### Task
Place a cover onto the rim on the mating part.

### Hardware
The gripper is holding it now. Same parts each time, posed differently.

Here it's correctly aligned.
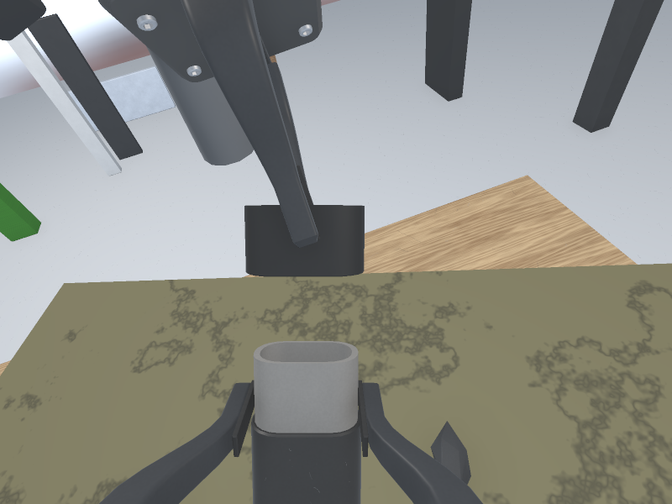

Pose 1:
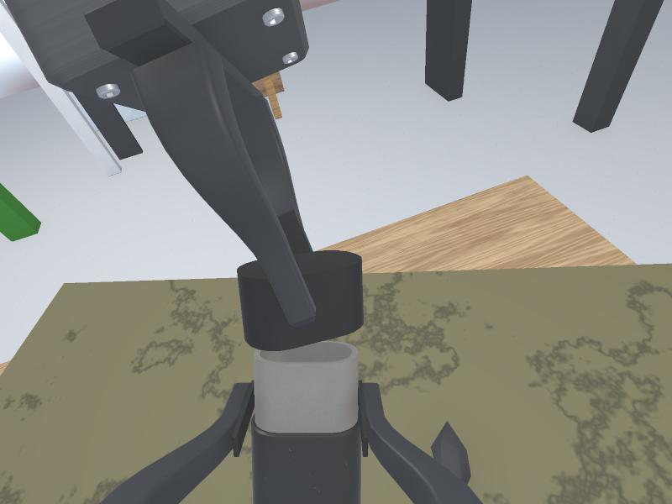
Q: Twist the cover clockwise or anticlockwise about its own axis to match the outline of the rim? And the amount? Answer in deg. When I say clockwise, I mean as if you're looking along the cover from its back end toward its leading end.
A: clockwise, 24.5 degrees
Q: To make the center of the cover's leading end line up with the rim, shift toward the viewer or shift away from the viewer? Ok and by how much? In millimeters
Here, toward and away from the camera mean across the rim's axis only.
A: away, 5.7 mm
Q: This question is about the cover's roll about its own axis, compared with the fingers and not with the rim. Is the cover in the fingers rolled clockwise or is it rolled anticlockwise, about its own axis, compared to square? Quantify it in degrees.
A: anticlockwise, 24.5 degrees
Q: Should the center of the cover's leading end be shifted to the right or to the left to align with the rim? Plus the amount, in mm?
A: right, 0.2 mm
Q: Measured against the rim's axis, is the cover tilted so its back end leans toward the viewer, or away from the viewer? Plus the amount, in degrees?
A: toward, 7.5 degrees
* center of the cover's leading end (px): (305, 327)
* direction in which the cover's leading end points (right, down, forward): [0.05, 0.97, 0.23]
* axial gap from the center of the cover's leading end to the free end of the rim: 10.3 mm

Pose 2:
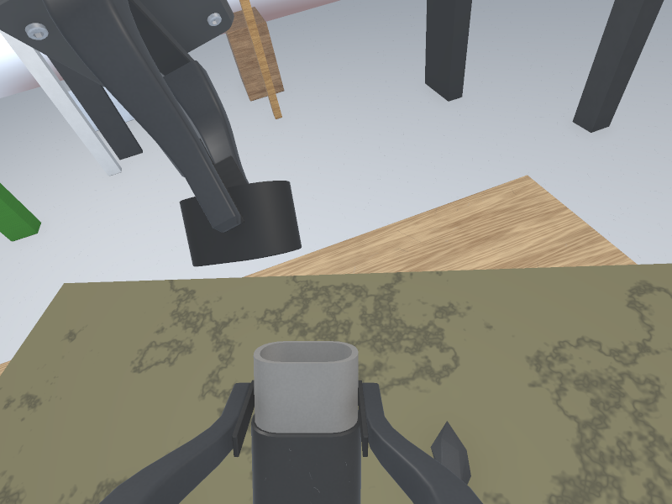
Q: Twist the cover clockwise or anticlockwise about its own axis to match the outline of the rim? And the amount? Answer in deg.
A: anticlockwise, 29.8 degrees
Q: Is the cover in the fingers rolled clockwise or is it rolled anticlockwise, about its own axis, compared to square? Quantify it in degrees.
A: clockwise, 29.8 degrees
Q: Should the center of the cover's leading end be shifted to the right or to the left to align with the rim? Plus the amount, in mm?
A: right, 19.4 mm
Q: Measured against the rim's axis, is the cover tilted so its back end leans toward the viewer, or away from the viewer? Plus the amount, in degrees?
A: away, 2.2 degrees
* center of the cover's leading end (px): (247, 257)
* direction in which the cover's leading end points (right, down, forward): [0.17, 0.98, 0.09]
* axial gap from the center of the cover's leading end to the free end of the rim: 32.7 mm

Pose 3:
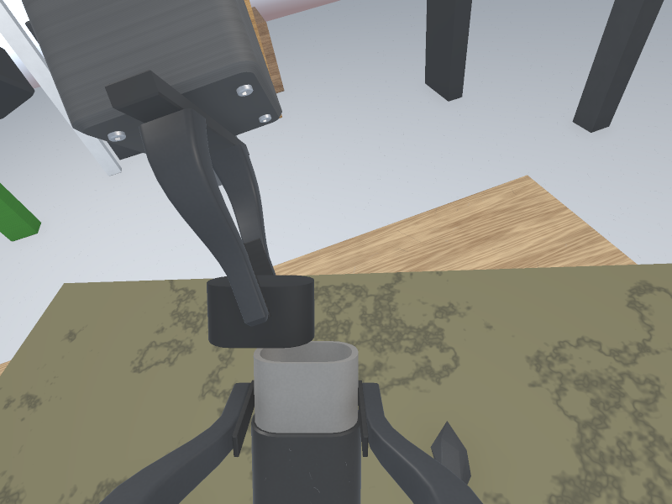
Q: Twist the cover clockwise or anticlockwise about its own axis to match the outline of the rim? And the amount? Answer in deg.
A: 0.0 degrees
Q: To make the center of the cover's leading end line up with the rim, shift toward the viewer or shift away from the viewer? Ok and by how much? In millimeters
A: toward, 15.5 mm
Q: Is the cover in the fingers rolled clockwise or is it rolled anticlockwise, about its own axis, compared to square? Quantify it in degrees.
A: 0.0 degrees
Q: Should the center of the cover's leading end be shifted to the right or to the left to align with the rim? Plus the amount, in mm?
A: right, 15.5 mm
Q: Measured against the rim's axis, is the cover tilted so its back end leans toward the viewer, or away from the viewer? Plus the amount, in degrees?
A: 0.0 degrees
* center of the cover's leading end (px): (262, 336)
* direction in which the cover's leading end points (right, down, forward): [0.00, 0.99, 0.10]
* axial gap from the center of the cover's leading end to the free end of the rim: 0.6 mm

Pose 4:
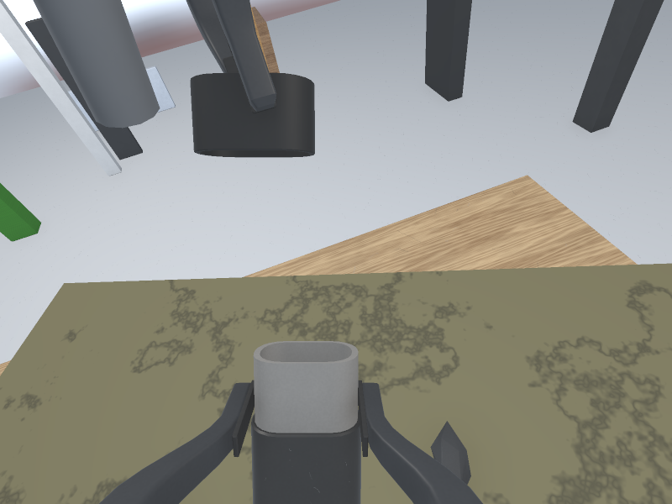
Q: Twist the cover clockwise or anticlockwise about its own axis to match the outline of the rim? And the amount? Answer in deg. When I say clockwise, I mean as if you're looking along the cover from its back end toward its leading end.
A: anticlockwise, 2.1 degrees
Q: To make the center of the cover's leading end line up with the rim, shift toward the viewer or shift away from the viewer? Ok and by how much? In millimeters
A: toward, 4.8 mm
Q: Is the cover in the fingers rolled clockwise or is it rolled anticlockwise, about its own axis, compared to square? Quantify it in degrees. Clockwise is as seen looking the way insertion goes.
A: clockwise, 16.9 degrees
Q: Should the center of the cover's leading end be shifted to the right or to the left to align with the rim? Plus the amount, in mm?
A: right, 15.9 mm
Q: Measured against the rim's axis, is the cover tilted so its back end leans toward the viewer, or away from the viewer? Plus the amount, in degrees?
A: toward, 3.1 degrees
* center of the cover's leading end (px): (255, 153)
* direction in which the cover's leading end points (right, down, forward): [0.00, 0.99, 0.16]
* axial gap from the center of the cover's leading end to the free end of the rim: 67.0 mm

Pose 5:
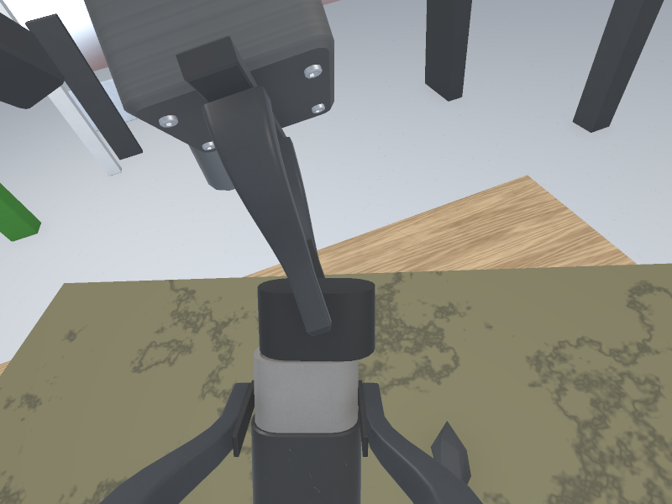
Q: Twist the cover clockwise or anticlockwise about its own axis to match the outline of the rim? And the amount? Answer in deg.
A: anticlockwise, 3.0 degrees
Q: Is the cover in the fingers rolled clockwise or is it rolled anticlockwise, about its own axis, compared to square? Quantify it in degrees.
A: clockwise, 3.0 degrees
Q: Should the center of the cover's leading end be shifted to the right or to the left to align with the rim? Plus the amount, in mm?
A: left, 3.9 mm
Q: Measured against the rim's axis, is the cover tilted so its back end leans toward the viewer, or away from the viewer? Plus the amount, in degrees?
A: toward, 1.3 degrees
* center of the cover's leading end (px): (317, 346)
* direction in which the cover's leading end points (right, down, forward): [0.01, 0.99, 0.12]
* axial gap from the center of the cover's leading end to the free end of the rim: 1.6 mm

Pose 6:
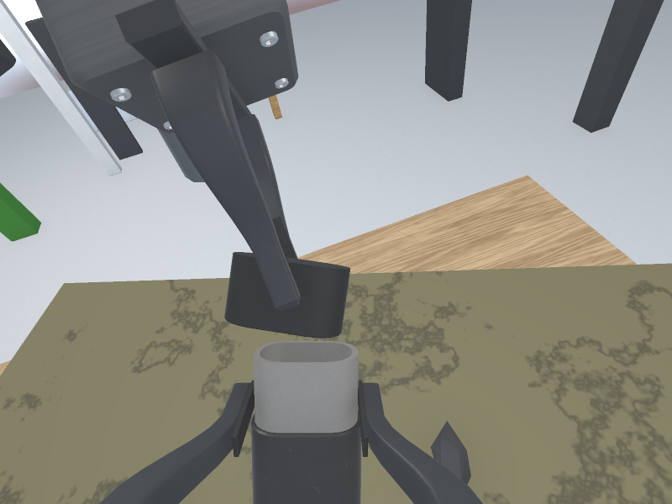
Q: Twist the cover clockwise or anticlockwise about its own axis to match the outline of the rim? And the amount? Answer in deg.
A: anticlockwise, 4.1 degrees
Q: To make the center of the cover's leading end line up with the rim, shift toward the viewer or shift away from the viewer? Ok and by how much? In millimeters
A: away, 1.0 mm
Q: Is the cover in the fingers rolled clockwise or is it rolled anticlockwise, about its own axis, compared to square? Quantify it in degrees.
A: clockwise, 6.7 degrees
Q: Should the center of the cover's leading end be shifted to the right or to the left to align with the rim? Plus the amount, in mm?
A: right, 7.5 mm
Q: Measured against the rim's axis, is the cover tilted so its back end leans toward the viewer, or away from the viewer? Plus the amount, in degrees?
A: away, 3.5 degrees
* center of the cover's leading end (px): (283, 324)
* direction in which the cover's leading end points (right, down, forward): [-0.14, 0.99, 0.02]
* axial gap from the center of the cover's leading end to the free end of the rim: 10.2 mm

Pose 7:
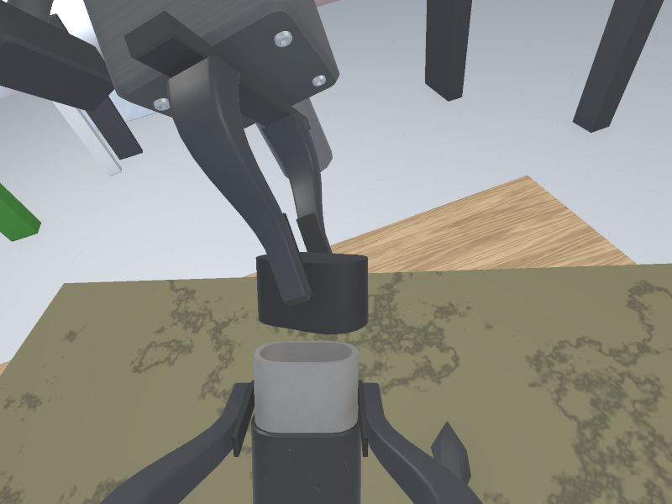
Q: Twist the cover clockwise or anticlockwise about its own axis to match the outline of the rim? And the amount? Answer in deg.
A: anticlockwise, 28.9 degrees
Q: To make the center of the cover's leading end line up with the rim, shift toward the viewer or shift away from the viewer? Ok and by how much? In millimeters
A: toward, 1.1 mm
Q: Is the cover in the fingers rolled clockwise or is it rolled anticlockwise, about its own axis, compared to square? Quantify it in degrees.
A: clockwise, 14.3 degrees
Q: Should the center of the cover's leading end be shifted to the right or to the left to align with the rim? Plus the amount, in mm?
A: left, 2.1 mm
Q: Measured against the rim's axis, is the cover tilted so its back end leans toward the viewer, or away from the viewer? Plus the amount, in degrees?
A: toward, 0.3 degrees
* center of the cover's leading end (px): (312, 319)
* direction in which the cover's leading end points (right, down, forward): [0.02, 0.99, 0.11]
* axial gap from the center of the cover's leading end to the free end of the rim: 10.9 mm
